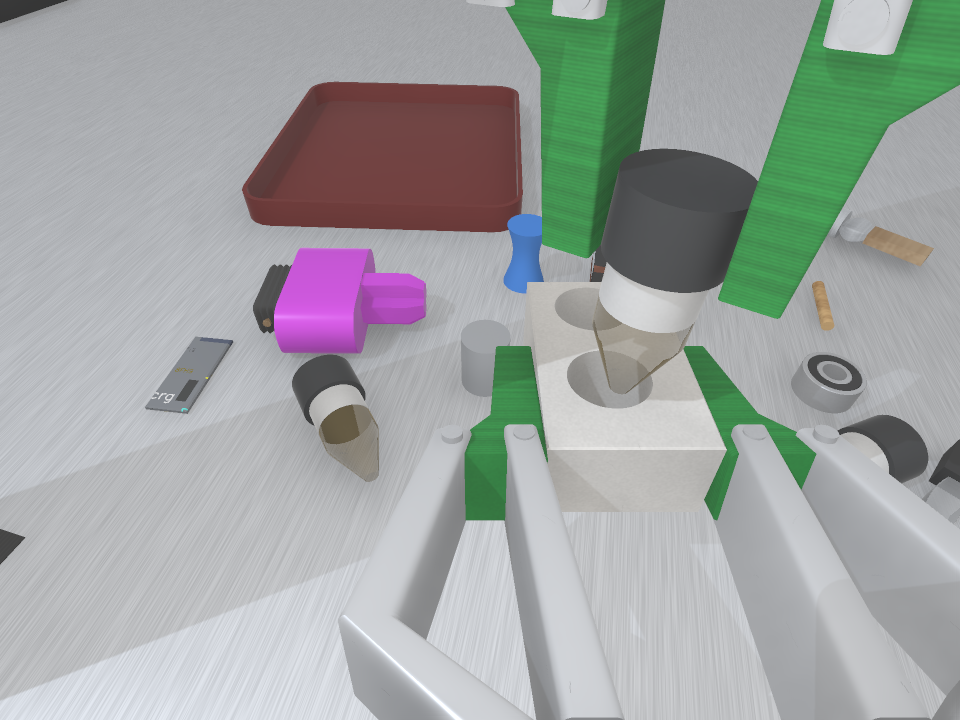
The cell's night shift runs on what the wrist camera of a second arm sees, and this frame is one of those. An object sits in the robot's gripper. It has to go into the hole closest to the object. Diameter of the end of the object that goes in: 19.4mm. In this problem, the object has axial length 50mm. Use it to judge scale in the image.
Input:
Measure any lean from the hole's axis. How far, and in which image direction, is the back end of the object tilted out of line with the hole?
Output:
4° to the right
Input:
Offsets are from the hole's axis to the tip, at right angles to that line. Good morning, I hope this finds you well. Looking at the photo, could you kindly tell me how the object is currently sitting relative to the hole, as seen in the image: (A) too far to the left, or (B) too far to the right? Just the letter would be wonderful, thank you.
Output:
B
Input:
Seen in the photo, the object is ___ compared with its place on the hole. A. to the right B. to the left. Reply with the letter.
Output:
A
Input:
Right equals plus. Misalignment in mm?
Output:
3 mm
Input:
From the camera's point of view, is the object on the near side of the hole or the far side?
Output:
The near side.
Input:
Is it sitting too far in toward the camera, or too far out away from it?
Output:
Too far in toward the camera
